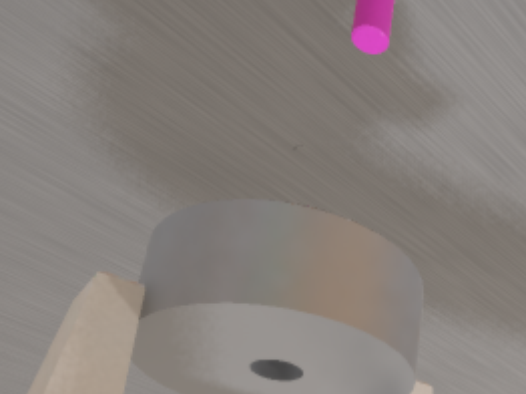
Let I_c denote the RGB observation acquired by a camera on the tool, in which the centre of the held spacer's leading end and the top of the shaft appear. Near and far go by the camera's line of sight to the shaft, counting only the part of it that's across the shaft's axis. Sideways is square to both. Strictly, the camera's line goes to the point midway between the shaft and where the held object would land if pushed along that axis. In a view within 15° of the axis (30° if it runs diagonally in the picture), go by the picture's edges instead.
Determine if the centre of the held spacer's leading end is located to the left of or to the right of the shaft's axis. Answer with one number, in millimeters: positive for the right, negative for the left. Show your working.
Leading end at [292, 276], shaft at [369, 41]
Gap along the axis ≈ 39.5 mm
Pushed straight on, it lands at [325, 81]
Its miss has a component of 38.4 px to the left
Scale that way ≈ 6.27 px/mm
Offset = 38.4 / 6.27 = 6.1 mm
Answer: -6.1
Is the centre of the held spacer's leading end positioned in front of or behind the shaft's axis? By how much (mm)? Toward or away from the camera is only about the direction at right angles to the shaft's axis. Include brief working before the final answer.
Leading end at [292, 276], shaft at [369, 41]
Gap along the axis ≈ 39.5 mm
Pushed straight on, it lands at [325, 81]
Its miss has a component of 49.9 px away from the viewer
Scale that way ≈ 4.24 px/mm
Offset = 49.9 / 4.24 = 11.8 mm
Answer: behind, 11.8 mm
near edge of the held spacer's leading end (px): [300, 203]
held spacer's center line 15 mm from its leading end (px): [277, 363]
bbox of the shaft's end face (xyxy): [353, 29, 386, 53]
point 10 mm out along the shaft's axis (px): [363, 88]
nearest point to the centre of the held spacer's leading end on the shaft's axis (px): [341, 244]
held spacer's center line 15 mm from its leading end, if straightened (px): [277, 363]
